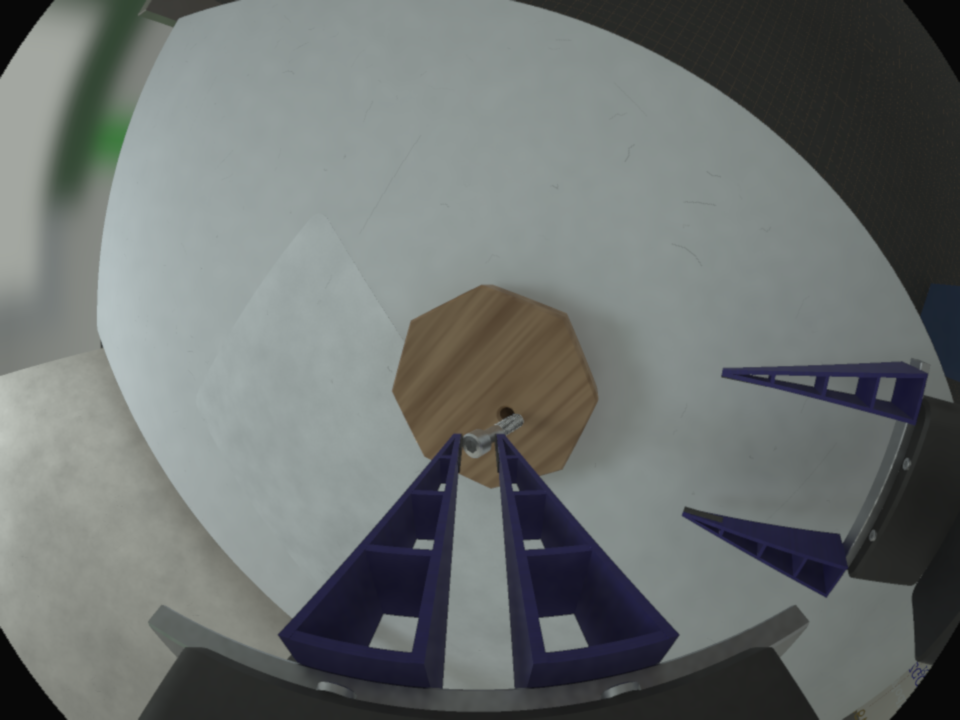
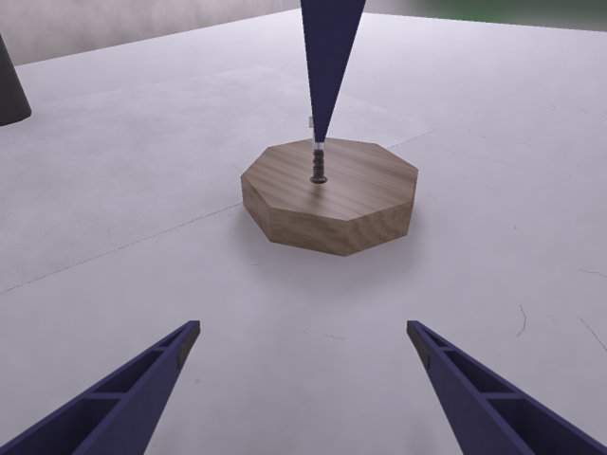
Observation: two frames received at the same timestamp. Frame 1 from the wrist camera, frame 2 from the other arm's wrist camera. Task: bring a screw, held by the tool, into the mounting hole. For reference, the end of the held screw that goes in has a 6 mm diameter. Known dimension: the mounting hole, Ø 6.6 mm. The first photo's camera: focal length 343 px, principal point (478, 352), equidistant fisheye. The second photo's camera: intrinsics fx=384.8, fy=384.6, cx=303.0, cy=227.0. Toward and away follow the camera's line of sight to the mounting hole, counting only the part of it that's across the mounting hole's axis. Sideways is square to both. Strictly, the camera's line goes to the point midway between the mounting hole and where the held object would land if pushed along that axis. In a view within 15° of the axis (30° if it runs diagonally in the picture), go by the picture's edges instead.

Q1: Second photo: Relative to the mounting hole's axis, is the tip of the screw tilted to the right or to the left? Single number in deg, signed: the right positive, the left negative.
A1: 2
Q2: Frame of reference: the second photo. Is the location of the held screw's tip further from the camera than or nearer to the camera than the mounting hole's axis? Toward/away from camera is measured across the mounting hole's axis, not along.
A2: Nearer
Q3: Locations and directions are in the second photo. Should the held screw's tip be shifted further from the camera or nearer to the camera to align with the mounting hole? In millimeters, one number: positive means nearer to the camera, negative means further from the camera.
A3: -5.3
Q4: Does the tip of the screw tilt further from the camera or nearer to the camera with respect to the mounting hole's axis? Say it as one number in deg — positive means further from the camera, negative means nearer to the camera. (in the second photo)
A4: -22
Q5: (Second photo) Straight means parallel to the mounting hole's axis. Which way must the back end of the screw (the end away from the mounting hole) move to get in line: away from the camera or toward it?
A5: Toward it
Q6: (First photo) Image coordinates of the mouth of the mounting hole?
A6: (506, 415)
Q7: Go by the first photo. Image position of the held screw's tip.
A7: (517, 420)
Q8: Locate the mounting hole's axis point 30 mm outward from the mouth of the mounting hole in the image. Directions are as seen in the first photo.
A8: (487, 446)
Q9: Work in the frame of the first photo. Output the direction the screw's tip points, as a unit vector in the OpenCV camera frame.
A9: [0.62, -0.16, 0.76]
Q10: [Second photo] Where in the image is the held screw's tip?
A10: (318, 179)
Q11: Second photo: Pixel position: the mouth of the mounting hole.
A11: (318, 179)
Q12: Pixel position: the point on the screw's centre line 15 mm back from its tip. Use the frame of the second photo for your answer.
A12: (318, 148)
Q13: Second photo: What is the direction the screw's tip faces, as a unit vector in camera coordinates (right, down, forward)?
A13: [0.01, 0.97, 0.24]
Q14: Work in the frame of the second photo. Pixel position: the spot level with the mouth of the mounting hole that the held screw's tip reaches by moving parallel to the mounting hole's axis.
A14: (318, 184)
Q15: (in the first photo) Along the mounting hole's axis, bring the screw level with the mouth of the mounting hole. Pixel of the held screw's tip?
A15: (519, 417)
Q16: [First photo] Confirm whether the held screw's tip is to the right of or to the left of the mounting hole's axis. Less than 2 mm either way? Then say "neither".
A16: Right
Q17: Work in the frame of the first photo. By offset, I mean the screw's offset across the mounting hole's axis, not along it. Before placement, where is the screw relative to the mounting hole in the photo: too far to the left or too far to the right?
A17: It's too far to the right.
